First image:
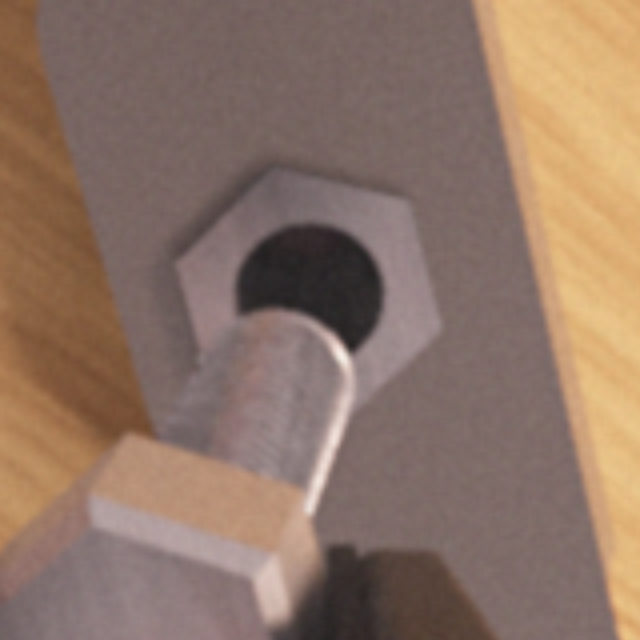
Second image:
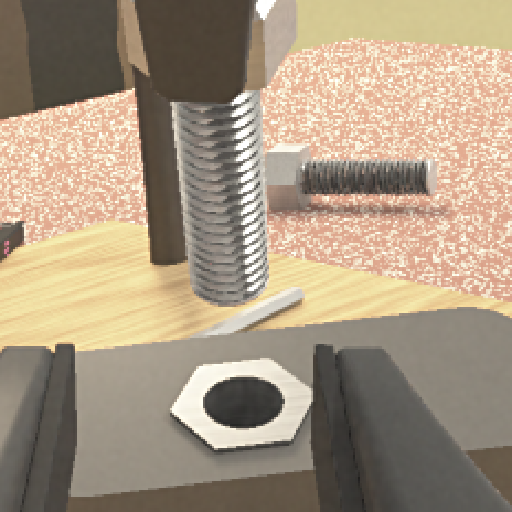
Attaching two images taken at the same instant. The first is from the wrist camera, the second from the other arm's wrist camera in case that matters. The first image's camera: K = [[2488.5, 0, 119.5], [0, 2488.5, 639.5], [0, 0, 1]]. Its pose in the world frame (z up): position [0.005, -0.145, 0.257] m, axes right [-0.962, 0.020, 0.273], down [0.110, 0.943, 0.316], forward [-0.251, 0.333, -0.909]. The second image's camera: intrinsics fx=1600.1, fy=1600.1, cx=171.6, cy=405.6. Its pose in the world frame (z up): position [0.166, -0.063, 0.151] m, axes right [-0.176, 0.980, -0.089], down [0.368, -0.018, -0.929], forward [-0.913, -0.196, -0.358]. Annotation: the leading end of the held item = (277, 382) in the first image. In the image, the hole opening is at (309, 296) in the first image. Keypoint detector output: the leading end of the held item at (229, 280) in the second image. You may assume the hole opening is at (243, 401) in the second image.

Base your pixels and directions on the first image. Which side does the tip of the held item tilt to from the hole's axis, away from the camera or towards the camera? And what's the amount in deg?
away, 1 degree
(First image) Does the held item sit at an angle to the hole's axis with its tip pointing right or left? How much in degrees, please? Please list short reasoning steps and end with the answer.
Tip at (277, 382)
30 mm back along its center line: (207, 528)
If it were straight, that would be at (279, 533)
The difference has a component of 72.7 px left
At about 15.48 px/mm, that's 72.7 / 15.48 = 4.7 mm
Its tail end leans asin(4.7 / 30) = 9° that way, so its tip points right
Answer: right, 9 degrees
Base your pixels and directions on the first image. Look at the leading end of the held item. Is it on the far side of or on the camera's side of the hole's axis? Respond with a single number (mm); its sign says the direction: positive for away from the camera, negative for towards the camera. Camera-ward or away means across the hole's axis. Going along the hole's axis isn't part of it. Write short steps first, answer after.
The first image: tip at (277, 382), hole at (309, 296)
The second image: tip at (229, 280), hole at (243, 401)
Let g be the gap along the axis, d the offset away from the first image's camera, and s the offset to the right in the first image
s ≈ -2.8 mm
In the first image it looks 6.3 mm out along the axis: 0.29 g + 0.96 d + 0.02 s = 6.3
In the second image it looks 17.9 mm out along the axis: 0.76 g - 0.05 d + 0.65 s = 17.9
Solving: g = 25.9 mm, d = -1.2 mm
Answer: -1.2
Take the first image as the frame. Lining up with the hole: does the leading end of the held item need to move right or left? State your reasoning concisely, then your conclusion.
Tip at (277, 382), hole at (309, 296)
Gap along the axis ≈ 25.8 mm
Pushed straight in, it lands at (275, 284)
Its miss has a component of 33.0 px left
Scale that way ≈ 11.8 px/mm
Offset = 33.0 / 11.8 = 2.8 mm
Answer: right
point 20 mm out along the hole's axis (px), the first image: (313, 372)
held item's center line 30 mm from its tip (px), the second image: (217, 119)
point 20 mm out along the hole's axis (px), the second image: (240, 300)
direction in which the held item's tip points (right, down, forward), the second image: [0.08, 0.65, 0.76]
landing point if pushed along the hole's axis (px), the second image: (234, 413)
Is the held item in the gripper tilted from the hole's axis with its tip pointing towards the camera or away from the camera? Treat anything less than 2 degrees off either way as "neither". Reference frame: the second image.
away
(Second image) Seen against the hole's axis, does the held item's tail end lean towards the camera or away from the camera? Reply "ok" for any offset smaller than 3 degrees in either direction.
towards
